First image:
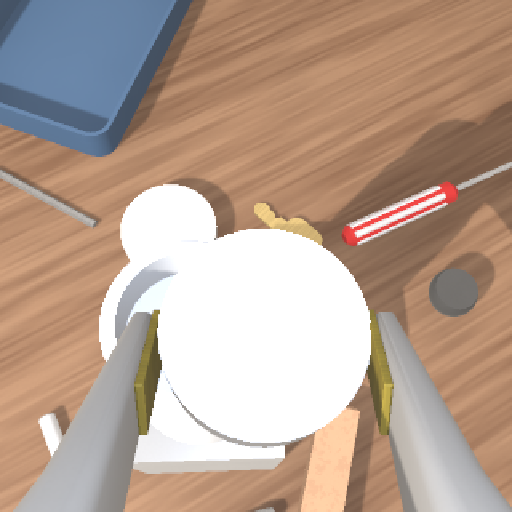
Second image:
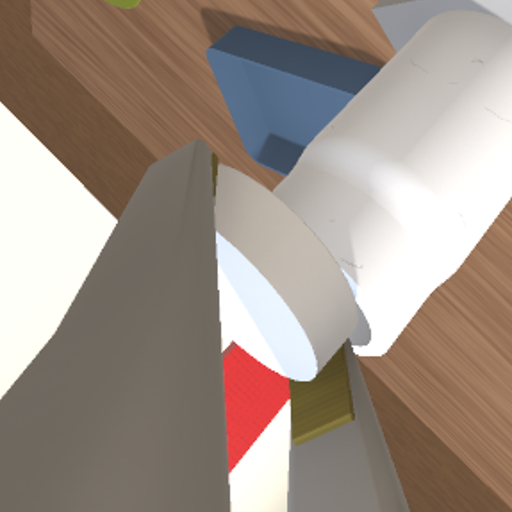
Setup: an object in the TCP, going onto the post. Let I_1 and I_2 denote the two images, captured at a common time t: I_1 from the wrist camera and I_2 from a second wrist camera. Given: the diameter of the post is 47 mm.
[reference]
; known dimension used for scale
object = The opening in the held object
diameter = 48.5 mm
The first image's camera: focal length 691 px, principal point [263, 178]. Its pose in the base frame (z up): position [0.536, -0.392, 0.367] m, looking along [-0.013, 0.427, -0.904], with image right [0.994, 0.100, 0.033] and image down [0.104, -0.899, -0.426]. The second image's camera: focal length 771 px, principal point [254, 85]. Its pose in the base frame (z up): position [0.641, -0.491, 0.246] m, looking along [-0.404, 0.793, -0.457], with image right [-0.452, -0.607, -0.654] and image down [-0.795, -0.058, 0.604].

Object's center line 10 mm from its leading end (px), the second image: [239, 279]
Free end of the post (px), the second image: [308, 290]
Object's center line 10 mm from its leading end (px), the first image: [264, 332]
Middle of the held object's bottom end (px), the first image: [261, 341]
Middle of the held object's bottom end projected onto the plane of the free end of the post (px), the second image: [283, 233]
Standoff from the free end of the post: 5 mm
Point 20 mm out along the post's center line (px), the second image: [256, 351]
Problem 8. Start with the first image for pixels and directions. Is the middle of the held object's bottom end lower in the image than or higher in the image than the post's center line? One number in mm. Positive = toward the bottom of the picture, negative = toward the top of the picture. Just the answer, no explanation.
7
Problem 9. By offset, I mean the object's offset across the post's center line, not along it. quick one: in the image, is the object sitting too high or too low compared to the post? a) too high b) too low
b
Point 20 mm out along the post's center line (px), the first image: [180, 300]
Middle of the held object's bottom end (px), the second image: [268, 249]
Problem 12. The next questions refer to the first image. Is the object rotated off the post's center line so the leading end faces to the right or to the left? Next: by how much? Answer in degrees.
Left, 2°
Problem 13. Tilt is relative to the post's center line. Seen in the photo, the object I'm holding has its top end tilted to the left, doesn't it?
No
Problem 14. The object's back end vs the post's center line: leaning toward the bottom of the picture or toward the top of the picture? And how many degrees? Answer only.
0°
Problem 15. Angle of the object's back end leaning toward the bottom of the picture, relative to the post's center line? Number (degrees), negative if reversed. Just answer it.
0
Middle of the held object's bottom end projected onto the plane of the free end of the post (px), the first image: [261, 345]
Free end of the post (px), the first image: [186, 320]
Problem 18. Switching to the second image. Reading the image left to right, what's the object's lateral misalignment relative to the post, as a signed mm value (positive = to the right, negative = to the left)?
-13 mm
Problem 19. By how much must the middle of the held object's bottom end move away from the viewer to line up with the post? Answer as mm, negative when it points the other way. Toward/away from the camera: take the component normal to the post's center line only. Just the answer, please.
17
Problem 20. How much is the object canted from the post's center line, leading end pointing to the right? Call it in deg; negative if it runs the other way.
2
